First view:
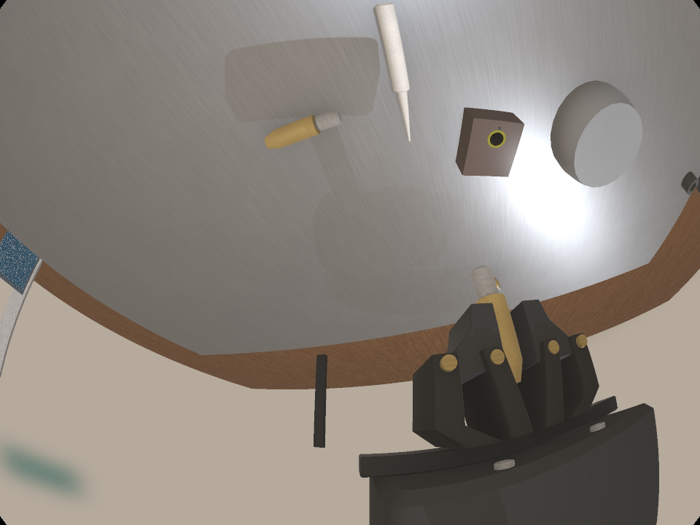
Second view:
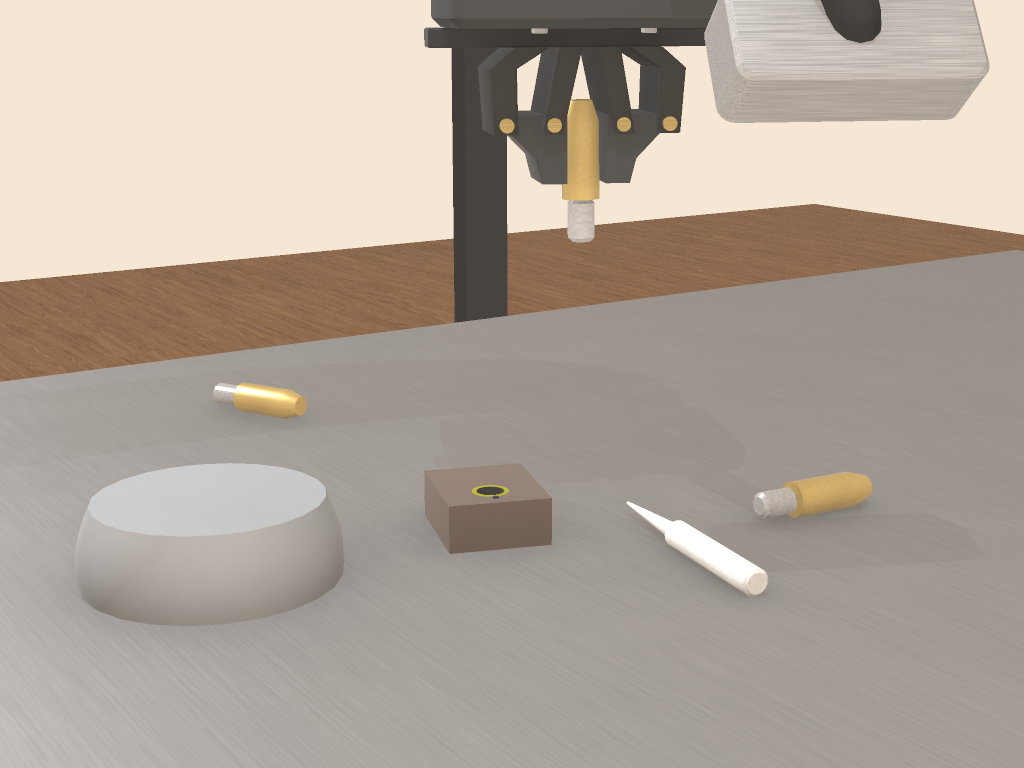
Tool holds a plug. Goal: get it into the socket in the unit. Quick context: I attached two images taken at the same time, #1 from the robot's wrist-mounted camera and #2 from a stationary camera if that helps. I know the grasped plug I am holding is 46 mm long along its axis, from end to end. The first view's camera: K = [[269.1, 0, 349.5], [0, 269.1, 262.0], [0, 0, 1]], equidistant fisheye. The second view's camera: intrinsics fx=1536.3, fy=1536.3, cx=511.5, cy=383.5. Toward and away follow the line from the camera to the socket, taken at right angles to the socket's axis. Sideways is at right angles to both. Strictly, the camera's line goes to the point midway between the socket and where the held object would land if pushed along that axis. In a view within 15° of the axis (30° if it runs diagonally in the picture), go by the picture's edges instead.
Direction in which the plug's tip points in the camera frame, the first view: [-0.02, -0.81, 0.59]

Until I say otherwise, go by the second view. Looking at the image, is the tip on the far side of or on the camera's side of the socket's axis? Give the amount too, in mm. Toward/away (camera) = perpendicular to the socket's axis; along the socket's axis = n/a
Far side, 24.5 mm

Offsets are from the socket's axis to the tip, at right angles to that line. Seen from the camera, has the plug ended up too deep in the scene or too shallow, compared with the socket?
Too deep
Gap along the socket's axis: 78.1 mm
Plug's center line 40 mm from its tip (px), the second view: (579,117)
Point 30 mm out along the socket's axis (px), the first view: (519,168)
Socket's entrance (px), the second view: (490,490)
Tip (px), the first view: (480,270)
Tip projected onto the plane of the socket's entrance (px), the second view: (579,468)
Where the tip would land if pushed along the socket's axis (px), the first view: (438,159)
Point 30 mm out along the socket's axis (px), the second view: (489,401)
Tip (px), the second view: (581,240)
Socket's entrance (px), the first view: (496,139)

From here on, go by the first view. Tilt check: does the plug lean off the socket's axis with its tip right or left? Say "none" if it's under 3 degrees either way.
none
